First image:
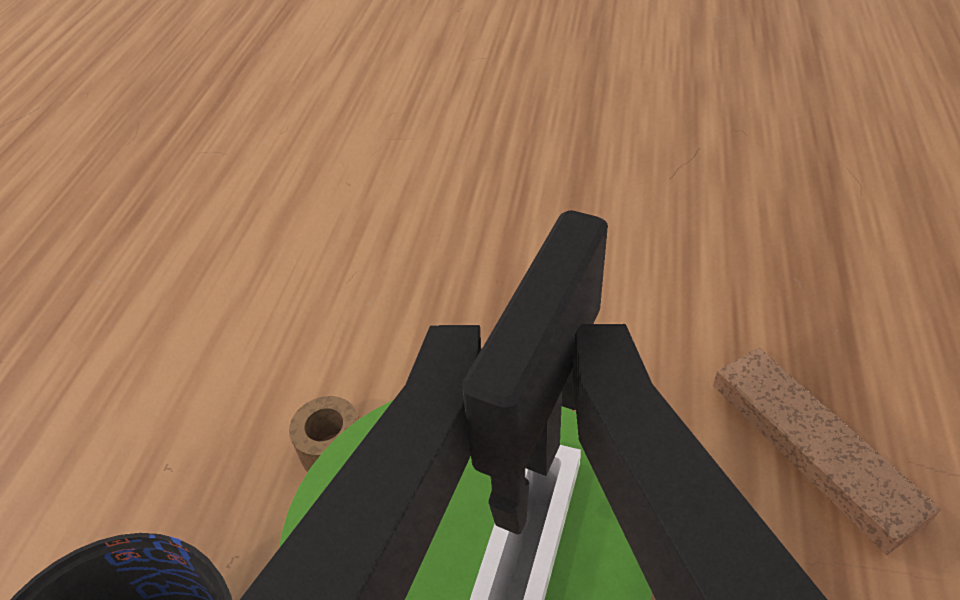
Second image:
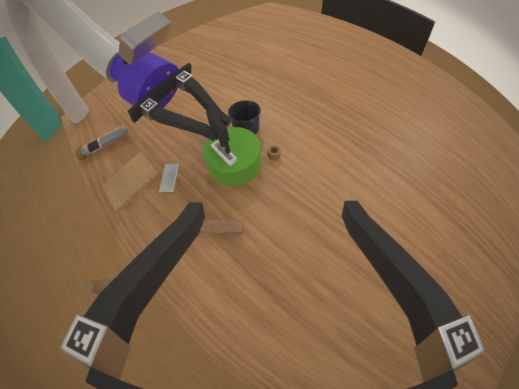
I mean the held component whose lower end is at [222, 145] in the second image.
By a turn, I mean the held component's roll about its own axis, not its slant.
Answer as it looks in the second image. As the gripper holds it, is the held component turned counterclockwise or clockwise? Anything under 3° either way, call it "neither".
Clockwise
